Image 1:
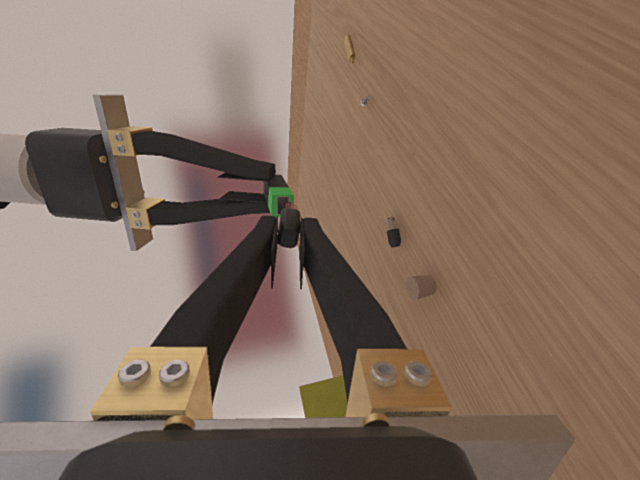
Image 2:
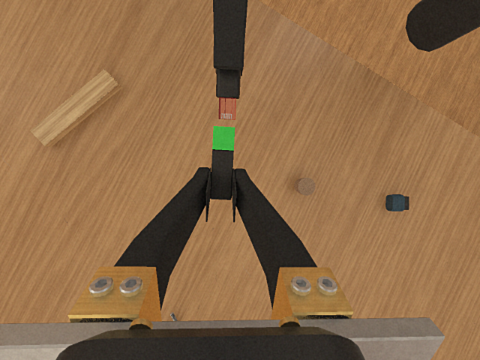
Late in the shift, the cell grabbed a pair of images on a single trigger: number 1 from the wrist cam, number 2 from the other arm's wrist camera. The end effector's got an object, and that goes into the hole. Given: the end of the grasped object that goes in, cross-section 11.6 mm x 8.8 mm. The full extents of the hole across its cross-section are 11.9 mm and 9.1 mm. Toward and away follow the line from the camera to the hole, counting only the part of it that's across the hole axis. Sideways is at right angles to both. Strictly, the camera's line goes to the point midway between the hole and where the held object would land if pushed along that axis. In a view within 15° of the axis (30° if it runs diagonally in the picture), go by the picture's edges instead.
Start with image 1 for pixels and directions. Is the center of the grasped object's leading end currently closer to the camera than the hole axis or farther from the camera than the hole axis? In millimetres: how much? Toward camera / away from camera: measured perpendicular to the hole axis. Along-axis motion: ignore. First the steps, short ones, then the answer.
Image 1: tip at [289, 212], hole at [282, 205]
Image 2: tip at [227, 119], hole at [224, 128]
Let g be the gap along the axis, d the offset away from image 1's camera, and s the offset to the right in image 1
s ≈ 2.3 mm
In image 1 it looks 5.3 mm out along the axis: 0.38 g + 0.93 d - 0.01 s = 5.3
In image 2 it looks 6.5 mm out along the axis: 0.99 g - 0.07 d - 0.16 s = 6.5
Solving: g = 7.1 mm, d = 2.8 mm
So: 2.8 mm farther
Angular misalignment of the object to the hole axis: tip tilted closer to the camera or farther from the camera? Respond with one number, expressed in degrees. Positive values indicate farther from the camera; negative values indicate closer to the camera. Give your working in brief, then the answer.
Tip at [289, 212]
30 mm back along its center line: [288, 231]
If it were straight, that would be at [299, 231]
The difference has a component of 4.5 px closer to the camera
At about 1.63 px/mm, that's 4.5 / 1.63 = 2.8 mm
Its back end leans asin(2.8 / 30) = 5° that way, so its tip points farther from the camera
So: 5
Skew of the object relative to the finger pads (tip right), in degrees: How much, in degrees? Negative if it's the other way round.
0
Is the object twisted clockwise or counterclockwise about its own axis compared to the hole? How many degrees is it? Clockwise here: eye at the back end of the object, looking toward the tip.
7 degrees clockwise
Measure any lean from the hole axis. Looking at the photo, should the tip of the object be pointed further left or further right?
It should be pointed further left.
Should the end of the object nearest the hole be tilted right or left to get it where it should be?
left
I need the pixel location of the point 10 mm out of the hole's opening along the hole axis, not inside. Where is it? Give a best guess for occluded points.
[285, 211]
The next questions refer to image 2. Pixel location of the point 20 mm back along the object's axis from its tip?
[228, 90]
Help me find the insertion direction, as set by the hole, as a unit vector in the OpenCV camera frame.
[-0.05, 1.00, 0.04]
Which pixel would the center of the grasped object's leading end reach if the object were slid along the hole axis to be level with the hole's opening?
[226, 129]
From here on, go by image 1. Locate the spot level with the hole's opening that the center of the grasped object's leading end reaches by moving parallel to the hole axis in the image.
[287, 208]
